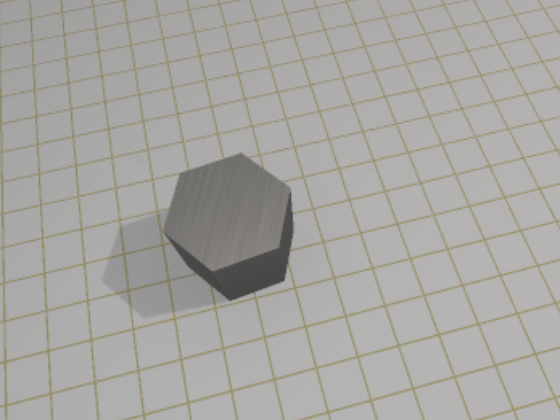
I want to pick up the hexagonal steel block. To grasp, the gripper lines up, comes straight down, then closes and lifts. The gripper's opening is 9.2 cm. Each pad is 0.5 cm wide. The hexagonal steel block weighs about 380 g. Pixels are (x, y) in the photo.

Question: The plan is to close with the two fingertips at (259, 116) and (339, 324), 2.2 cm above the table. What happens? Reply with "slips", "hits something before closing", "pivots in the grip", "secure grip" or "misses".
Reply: slips
